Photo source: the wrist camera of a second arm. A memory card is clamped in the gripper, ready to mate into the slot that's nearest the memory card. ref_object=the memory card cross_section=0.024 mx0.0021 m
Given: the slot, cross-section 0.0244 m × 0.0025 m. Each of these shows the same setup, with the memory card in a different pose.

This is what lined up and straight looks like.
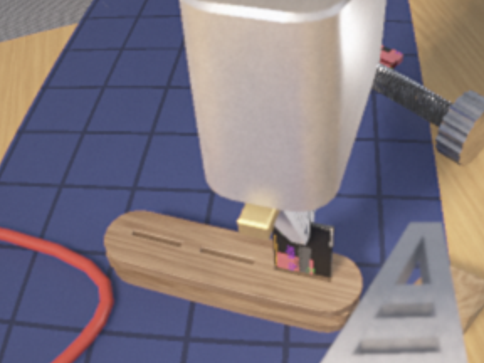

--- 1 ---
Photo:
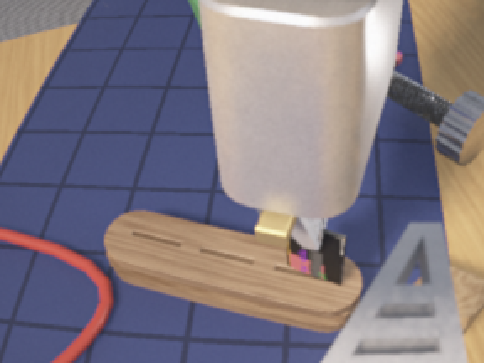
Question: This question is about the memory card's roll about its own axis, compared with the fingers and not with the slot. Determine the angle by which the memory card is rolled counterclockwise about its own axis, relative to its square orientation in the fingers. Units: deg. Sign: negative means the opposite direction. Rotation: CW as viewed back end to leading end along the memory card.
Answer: -10

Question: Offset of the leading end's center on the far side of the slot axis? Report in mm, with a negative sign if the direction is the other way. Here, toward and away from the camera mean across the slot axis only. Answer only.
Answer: -2.6

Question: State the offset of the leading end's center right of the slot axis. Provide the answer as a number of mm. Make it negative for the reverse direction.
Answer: 4.9

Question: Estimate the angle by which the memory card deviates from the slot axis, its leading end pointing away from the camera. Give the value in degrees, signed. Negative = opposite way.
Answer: 1
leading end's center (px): [314, 274]
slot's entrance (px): [302, 272]
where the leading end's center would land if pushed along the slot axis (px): [314, 278]
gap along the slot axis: 2.8 mm

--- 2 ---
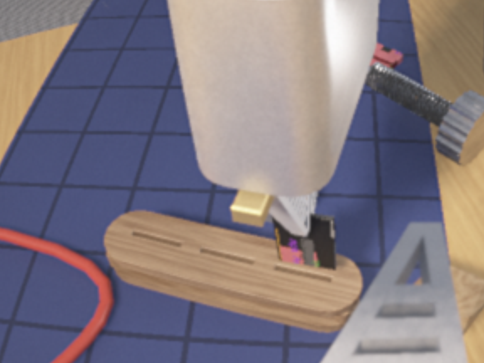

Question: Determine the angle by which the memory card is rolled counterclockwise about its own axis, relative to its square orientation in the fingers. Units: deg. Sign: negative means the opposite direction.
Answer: 0

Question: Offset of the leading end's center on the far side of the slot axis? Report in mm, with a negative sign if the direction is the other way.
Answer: 0.4

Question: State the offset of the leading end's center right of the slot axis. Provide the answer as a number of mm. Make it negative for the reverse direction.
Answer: 2.0

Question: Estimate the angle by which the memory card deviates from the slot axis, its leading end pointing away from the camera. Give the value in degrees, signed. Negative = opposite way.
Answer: 0
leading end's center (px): [307, 263]
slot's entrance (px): [302, 272]
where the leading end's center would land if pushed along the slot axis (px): [307, 271]
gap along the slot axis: 5.9 mm

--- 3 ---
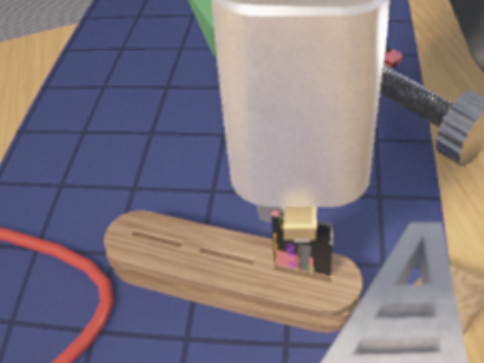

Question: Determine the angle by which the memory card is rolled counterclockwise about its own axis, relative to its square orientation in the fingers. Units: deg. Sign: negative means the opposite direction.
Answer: -15

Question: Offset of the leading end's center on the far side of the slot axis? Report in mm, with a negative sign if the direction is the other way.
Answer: -0.1

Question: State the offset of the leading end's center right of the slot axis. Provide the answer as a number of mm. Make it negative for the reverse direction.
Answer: 0.0

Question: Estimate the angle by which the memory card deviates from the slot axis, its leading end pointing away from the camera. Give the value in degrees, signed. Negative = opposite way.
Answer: 0
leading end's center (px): [302, 268]
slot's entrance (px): [302, 272]
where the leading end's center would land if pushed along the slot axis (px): [302, 272]
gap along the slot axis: 3.1 mm

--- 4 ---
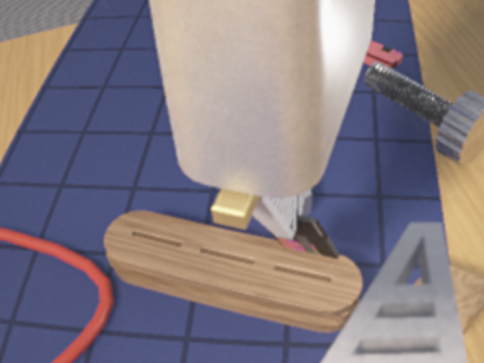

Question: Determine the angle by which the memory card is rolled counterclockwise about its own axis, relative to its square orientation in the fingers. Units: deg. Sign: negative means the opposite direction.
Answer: -9

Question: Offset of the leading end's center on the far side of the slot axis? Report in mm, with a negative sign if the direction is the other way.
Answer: -1.2

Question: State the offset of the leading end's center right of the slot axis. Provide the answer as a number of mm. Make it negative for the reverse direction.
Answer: 3.4

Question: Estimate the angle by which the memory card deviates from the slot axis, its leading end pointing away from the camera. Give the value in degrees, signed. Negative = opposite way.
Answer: 12
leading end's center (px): [311, 251]
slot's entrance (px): [302, 272]
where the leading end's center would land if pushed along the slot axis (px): [310, 275]
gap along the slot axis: 16.9 mm

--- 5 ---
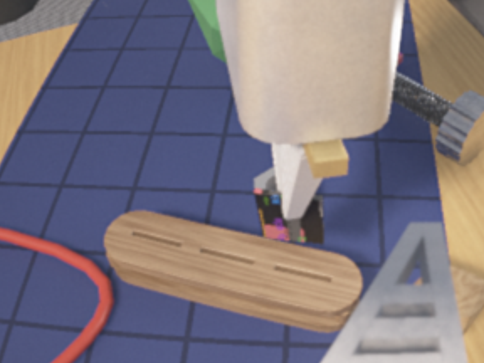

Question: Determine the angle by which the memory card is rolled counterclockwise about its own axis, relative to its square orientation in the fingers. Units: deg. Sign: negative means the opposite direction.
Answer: -23

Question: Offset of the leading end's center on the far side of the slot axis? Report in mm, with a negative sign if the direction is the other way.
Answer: 1.2

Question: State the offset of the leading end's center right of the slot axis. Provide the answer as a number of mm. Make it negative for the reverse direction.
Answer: -3.5

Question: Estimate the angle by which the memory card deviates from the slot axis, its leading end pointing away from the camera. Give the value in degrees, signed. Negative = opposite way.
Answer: 9
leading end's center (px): [293, 238]
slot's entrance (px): [302, 272]
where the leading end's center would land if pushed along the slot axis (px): [294, 270]
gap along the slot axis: 21.8 mm

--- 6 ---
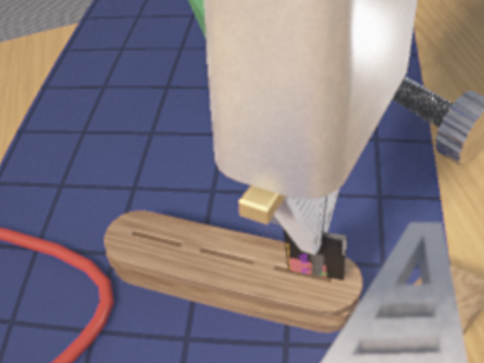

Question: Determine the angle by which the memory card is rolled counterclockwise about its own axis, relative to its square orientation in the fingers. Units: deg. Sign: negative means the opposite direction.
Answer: 8

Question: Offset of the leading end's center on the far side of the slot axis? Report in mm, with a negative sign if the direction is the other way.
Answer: -0.9

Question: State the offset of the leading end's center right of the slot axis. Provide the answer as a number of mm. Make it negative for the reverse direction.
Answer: 5.5

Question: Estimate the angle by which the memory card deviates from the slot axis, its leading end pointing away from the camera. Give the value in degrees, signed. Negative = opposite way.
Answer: 6
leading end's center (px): [316, 273]
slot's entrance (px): [302, 272]
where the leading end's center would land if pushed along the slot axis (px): [315, 274]
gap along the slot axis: 0.9 mm
